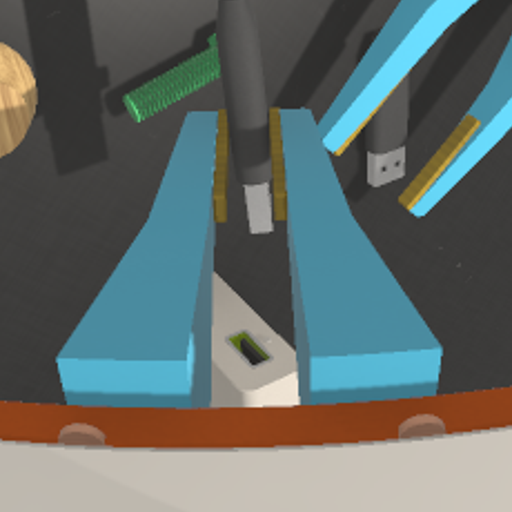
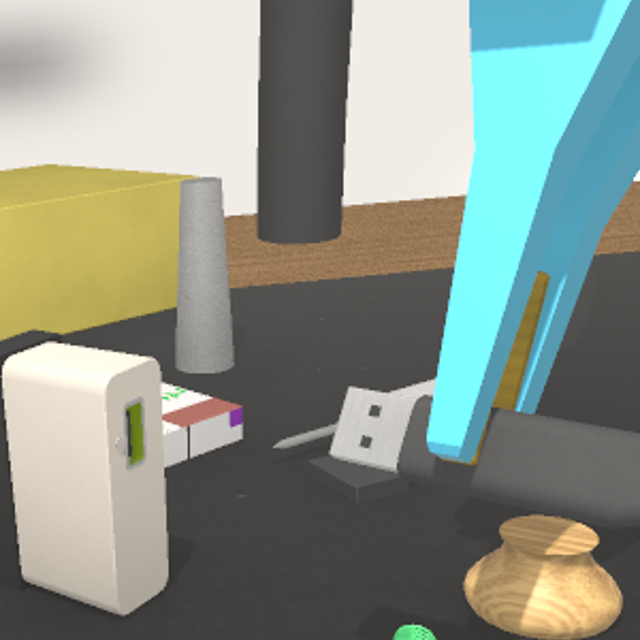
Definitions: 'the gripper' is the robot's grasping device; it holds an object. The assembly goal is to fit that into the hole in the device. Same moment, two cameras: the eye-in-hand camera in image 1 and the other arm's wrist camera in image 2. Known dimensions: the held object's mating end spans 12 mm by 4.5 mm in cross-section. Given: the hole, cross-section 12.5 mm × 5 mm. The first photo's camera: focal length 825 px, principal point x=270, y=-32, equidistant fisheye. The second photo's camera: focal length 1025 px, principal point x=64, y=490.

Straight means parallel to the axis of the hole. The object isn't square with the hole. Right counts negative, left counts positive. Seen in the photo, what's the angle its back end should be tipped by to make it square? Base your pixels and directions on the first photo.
-3°
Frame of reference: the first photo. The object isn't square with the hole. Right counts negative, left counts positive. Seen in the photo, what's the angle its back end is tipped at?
3°
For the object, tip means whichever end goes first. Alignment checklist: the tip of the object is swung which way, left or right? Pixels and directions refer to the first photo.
right
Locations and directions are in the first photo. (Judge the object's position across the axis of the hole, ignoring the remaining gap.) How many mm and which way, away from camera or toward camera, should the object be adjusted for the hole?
9.0 mm away from the camera.
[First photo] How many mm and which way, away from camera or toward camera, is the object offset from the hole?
9.0 mm toward the camera.
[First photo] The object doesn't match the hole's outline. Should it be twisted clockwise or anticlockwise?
anticlockwise
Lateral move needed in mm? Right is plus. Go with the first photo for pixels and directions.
-5.0 mm
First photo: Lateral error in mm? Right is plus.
5.0 mm
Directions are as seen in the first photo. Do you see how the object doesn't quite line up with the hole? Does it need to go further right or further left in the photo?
It needs to go further left.
